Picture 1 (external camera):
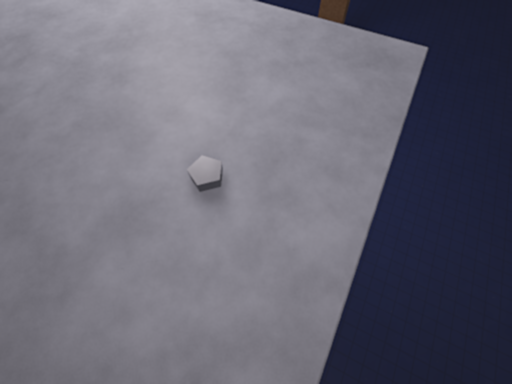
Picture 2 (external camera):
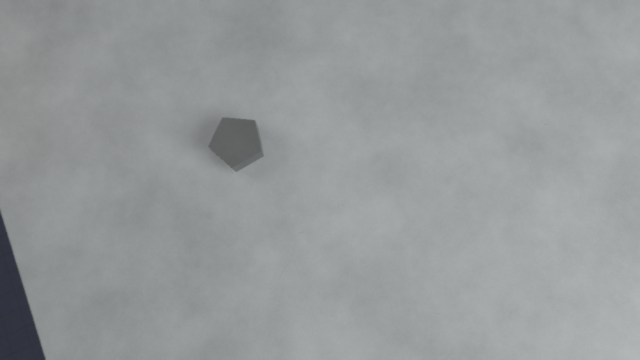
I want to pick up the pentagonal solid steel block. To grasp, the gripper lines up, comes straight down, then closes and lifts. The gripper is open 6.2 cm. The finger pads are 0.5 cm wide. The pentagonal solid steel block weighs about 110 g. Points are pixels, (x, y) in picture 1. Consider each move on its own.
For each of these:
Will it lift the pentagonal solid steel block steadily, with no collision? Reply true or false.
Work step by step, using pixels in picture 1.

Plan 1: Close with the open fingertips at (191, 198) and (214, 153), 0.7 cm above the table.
Way in: clear.
The fingers overlap it by 0.8 cm from their tips.
Width at the pads: 3.6 cm
Once gripped, the pads press on it about 15° from head-on.
Weight: about 110 g
Center of mass: (206, 173), 0.3 cm horizontally from the middle of where it's gripped
The pads can hold that.
Answer: true

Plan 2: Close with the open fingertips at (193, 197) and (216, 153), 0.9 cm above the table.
Way in: clear.
The fingers overlap it by 0.6 cm from their tips.
Width at the pads: 3.6 cm
Once gripped, the pads press on it head-on.
Weight: about 110 g
Center of mass: (206, 173), 0.3 cm horizontally from the middle of where it's gripped
The pads can hold that.
Answer: true

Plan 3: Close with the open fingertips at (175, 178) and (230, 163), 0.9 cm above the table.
Way in: clear.
The fingers overlap it by 0.6 cm from their tips.
Width at the pads: 3.8 cm
Once gripped, the pads press on it about 10° from head-on.
Weight: about 110 g
Center of mass: (206, 173), 0.4 cm horizontally from the middle of where it's gripped
The pads can hold that.
Answer: true

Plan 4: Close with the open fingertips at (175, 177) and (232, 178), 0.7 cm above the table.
Way in: clear.
The fingers overlap it by 0.8 cm from their tips.
Width at the pads: 3.4 cm
Once gripped, the pads press on it about 20° from head-on.
Weight: about 110 g
Center of mass: (206, 173), 0.5 cm horizontally from the middle of where it's gripped
The pads can hold that.
Answer: true

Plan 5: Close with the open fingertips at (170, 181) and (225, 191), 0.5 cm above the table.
Way in: clear.
The fingers overlap it by 1.0 cm from their tips.
They meet a corner or a slope.
That's too steep for friction to hold.
Answer: false
